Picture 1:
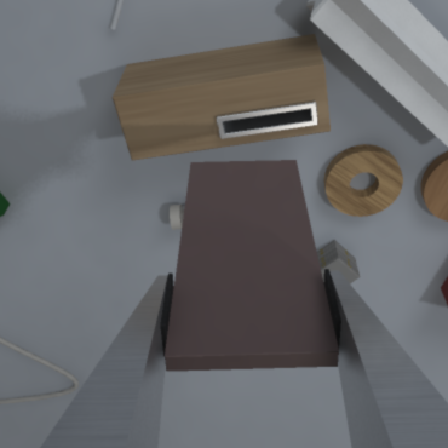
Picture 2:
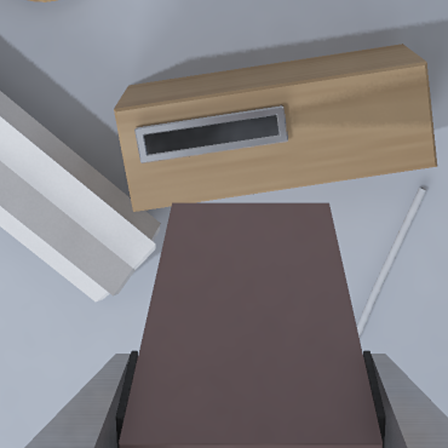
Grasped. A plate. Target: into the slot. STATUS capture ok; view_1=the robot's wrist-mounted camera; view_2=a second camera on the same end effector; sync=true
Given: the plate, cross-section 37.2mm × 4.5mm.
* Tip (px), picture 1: [243, 166]
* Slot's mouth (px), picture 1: [267, 121]
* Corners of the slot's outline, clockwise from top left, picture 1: [222, 121], [311, 108], [312, 120], [224, 134]
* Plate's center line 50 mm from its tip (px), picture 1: [247, 245]
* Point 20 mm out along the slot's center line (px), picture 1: [269, 143]
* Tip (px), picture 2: [250, 211]
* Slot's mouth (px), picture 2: [211, 135]
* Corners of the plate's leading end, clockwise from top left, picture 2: [172, 202], [329, 202], [328, 220], [172, 220]
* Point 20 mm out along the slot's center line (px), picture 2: [210, 152]
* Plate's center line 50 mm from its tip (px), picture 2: [250, 310]
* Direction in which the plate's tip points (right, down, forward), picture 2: [0.00, -0.32, 0.95]
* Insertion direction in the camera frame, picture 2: [-0.02, -0.25, 0.97]
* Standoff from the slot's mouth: 51 mm
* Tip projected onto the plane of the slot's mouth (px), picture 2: [247, 158]
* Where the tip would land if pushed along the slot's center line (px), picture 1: [243, 106]

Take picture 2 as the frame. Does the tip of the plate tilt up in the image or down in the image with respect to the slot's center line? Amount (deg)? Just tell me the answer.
Up, 3.9°

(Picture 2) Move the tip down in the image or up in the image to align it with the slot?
Up

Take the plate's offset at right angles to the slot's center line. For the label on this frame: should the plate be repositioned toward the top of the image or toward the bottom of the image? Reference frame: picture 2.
Top

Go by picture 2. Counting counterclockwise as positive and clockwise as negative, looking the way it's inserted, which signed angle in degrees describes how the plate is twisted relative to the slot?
-8.5°

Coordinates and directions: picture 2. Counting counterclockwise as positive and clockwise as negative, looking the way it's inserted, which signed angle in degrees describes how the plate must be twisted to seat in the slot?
8.5°

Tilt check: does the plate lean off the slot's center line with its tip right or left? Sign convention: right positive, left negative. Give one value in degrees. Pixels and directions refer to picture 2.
1.0
